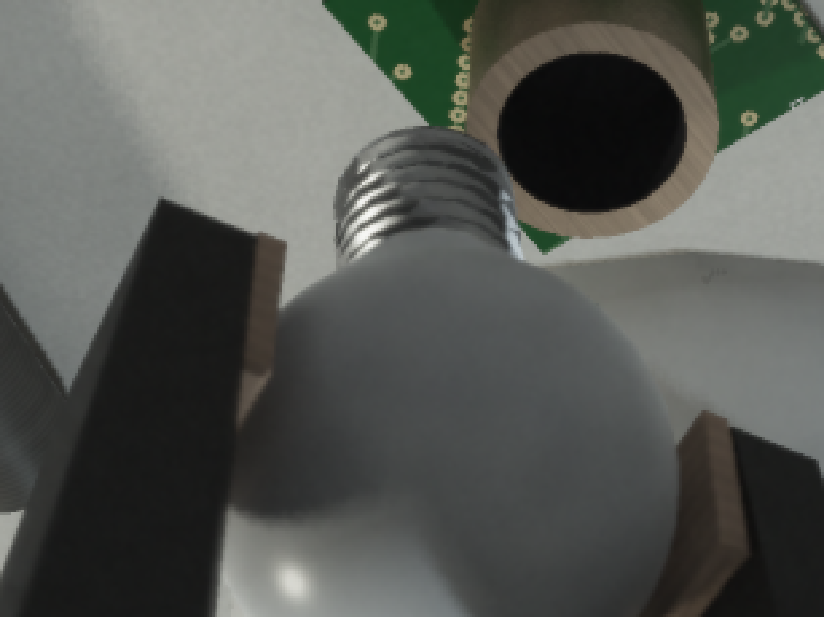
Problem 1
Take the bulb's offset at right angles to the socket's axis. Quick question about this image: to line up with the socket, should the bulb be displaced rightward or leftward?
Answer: It should be displaced rightward.
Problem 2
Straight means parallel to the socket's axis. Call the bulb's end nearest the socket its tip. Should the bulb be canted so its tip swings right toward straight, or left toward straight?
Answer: Right
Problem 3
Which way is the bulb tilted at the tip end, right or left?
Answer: Left
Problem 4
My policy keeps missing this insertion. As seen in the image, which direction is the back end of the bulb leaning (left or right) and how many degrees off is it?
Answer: Right, 4.7 degrees
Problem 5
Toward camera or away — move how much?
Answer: 1.6 mm toward the camera.
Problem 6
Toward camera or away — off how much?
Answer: 1.6 mm away from the camera.
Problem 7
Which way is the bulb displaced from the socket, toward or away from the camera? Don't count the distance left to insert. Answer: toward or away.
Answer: away
